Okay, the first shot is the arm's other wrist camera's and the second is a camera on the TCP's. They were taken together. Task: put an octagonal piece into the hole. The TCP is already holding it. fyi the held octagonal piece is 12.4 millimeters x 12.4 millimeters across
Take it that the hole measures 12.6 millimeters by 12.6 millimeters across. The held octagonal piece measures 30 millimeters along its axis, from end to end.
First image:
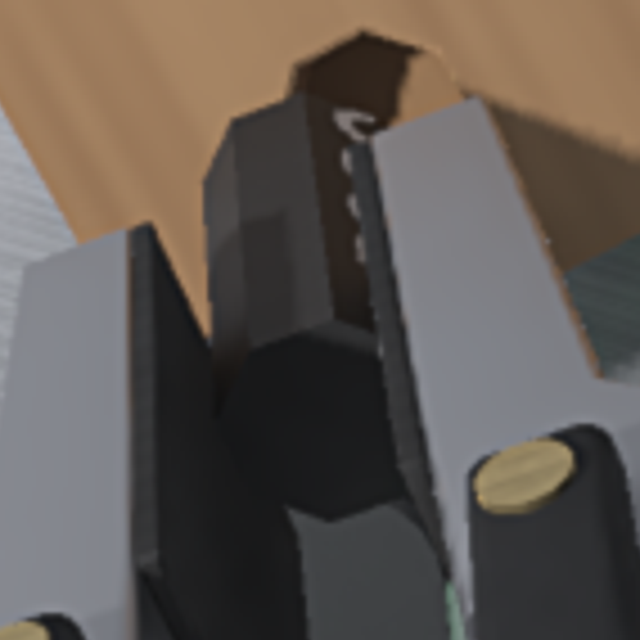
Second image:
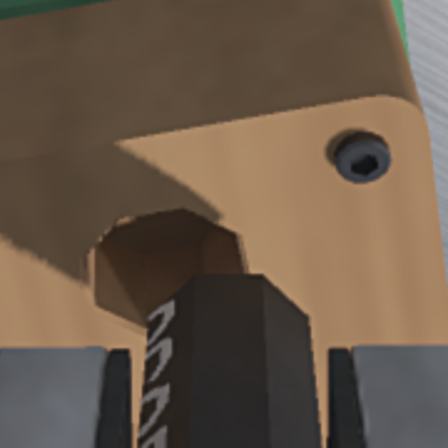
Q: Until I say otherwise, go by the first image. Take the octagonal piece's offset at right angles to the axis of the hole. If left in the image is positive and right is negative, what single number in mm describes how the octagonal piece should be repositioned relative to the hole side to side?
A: -3.9 mm
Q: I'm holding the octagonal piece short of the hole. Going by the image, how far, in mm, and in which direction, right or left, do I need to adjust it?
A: 3.9 mm, right
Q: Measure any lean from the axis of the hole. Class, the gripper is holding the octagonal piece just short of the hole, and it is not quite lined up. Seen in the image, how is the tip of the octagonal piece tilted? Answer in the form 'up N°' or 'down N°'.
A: up 15°
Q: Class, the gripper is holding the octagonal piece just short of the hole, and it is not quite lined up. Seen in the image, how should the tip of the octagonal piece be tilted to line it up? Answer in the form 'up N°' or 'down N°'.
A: down 15°
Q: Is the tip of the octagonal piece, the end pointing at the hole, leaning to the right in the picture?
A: No
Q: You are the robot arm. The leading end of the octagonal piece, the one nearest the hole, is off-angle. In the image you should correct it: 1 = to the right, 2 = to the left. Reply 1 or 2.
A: 1
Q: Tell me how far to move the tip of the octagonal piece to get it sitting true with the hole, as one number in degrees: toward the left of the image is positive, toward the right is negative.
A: -11°
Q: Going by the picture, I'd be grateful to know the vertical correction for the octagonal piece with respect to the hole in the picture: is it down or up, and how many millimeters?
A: Up, 2.1 mm
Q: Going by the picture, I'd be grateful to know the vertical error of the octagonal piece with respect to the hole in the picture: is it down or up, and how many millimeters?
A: Down, 2.1 mm
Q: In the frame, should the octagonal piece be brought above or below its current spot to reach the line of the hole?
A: Above
